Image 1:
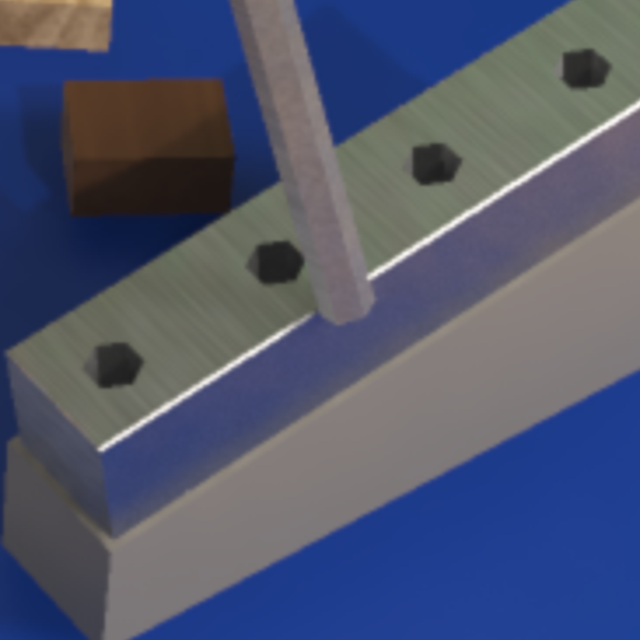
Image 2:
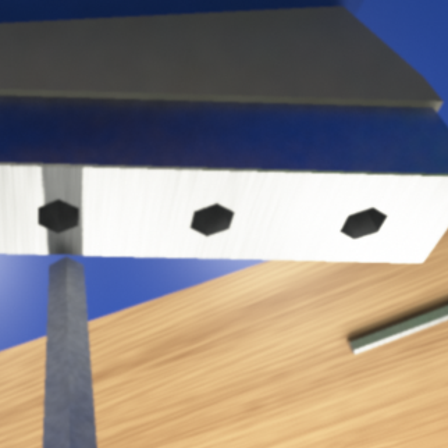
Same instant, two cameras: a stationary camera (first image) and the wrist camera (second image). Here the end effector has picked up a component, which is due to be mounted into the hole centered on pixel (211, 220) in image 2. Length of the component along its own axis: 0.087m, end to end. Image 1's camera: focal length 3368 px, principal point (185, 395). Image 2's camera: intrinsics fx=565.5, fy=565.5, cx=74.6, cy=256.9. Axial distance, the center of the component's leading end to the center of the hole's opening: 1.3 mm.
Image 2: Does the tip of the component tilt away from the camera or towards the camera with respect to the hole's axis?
Away
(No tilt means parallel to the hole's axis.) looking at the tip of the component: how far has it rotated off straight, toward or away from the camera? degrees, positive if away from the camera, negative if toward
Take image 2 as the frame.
+19°
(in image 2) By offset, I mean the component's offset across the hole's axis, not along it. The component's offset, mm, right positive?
-29.2 mm
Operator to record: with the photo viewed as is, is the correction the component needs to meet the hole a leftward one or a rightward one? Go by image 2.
Rightward
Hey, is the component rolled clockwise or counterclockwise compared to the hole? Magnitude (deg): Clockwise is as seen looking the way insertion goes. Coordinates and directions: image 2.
2 deg counterclockwise
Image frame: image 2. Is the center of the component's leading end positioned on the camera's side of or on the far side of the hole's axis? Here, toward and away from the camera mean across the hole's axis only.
Far side
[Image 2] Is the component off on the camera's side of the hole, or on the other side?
the other side
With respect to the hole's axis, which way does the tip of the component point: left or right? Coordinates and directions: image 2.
Left
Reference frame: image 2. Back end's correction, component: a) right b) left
b
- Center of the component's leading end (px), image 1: (348, 310)
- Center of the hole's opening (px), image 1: (432, 164)
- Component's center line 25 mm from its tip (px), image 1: (307, 163)
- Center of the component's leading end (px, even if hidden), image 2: (66, 272)
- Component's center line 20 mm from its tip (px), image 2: (67, 330)
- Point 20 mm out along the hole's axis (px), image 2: (231, 304)
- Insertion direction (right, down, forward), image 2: [0.00, -0.74, 0.68]
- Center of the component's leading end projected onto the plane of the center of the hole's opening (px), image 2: (66, 267)
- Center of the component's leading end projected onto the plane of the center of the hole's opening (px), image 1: (348, 315)
